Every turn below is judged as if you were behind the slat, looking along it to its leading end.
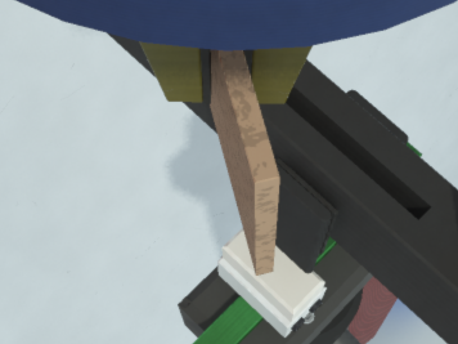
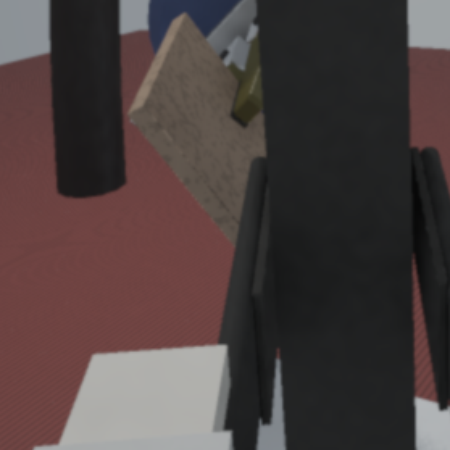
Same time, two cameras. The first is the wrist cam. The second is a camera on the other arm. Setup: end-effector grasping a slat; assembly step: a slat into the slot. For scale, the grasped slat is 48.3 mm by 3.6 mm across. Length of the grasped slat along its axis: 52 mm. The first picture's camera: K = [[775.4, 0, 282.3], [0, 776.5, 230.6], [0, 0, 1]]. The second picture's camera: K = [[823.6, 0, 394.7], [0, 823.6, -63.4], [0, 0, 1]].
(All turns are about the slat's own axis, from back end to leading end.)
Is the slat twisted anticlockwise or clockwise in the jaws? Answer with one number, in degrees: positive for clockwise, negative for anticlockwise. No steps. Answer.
-14
